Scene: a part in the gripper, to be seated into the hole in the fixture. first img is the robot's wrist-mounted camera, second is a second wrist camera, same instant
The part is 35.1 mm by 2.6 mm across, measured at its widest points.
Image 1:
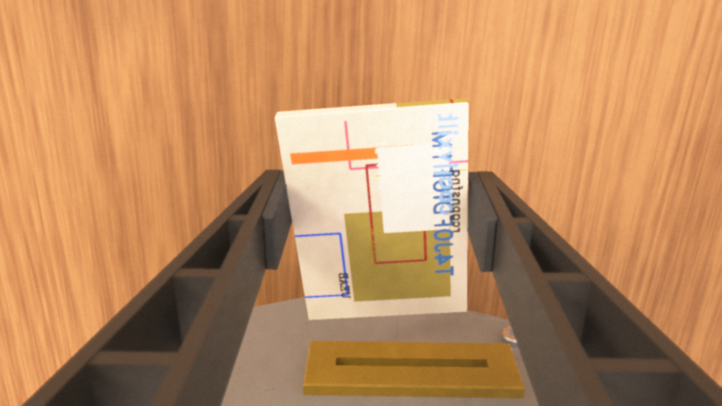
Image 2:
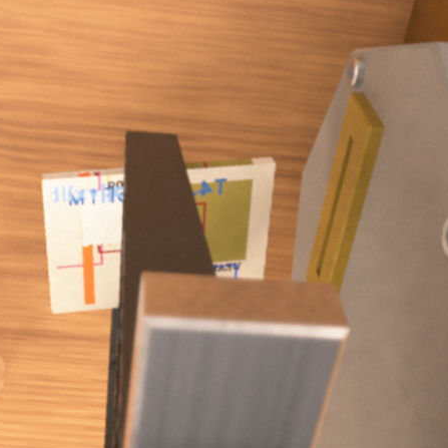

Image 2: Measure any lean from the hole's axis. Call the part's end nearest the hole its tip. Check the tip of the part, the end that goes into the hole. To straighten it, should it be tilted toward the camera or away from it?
Toward the camera
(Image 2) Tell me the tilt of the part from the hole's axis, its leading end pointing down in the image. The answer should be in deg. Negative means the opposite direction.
-8
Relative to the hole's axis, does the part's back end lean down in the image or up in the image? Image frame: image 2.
Down
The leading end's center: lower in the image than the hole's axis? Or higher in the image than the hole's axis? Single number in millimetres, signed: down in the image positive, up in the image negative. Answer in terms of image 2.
+5.1
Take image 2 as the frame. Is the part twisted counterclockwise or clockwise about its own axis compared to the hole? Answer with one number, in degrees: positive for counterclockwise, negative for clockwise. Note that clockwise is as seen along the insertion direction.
0
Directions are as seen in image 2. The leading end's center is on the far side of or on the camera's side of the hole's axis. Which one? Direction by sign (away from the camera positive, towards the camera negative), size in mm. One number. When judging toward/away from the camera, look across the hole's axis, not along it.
+3.0
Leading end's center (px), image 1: (387, 312)
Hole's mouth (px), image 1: (411, 362)
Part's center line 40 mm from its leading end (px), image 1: (374, 151)
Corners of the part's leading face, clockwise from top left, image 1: (310, 312), (465, 304), (466, 312), (309, 320)
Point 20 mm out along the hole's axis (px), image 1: (414, 288)
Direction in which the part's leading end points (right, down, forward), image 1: [0.08, 0.86, 0.50]
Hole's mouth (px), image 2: (333, 210)
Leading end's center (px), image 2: (267, 229)
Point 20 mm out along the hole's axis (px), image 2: (243, 204)
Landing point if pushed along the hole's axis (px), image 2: (328, 232)
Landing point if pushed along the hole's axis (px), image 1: (386, 362)
